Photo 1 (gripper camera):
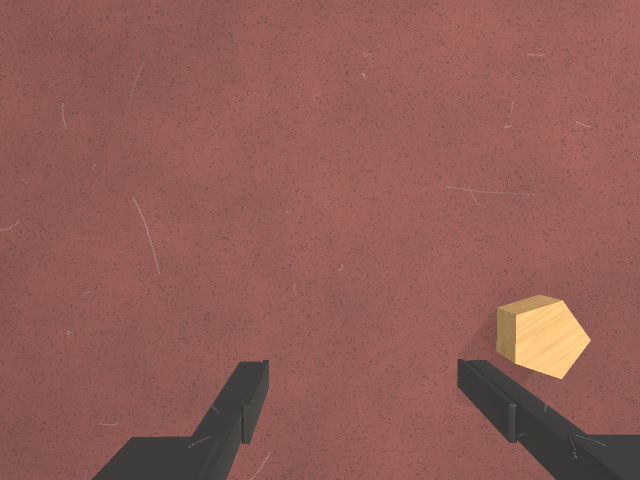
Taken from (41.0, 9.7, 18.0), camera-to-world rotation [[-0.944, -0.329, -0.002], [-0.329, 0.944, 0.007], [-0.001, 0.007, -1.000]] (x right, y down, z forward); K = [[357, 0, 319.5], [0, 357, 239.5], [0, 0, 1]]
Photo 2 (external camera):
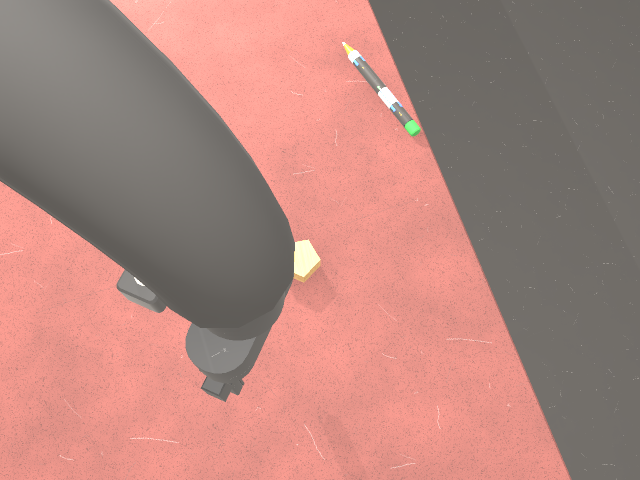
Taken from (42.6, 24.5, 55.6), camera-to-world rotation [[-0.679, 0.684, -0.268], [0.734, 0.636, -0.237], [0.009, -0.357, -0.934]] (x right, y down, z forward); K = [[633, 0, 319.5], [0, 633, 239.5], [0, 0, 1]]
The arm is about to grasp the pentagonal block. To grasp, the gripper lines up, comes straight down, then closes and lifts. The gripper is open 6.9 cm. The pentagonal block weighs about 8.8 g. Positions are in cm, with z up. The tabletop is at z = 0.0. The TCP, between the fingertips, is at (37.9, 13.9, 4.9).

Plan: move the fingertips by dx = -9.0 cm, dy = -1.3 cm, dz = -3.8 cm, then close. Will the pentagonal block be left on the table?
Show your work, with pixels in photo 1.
Open fingertips: (469, 379) and (615, 378)
Their height above the table: 1.1 cm
Way in: clear.
The fingers overlap it by 0.6 cm from their tips.
They meet a corner or a slope.
That's too steep for friction to hold.
Answer: Yes.

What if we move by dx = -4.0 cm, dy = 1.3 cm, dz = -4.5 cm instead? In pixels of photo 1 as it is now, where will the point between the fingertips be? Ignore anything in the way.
(419, 389)

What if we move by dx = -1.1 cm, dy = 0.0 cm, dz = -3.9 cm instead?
(374, 349)
